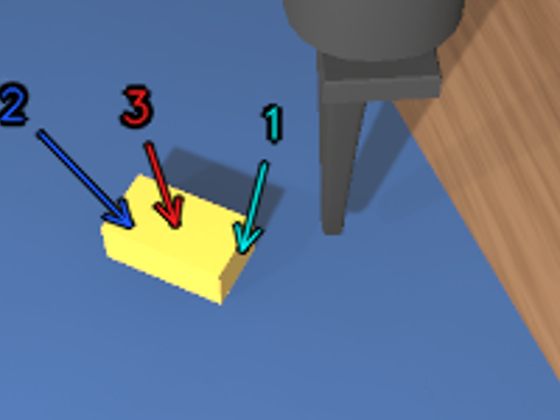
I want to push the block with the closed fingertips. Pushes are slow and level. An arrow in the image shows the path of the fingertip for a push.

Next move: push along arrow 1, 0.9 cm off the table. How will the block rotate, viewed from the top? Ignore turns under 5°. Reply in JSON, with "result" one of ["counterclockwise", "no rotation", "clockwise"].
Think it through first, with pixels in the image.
The push goes from (264, 163) to (242, 249).
In the image, it goes mostly down.
The center of mass is at (179, 238).
The push's line passes right of the center of mass.
Pushing down, right of the center of mass, turns it clockwise.
Answer: {"result": "clockwise"}
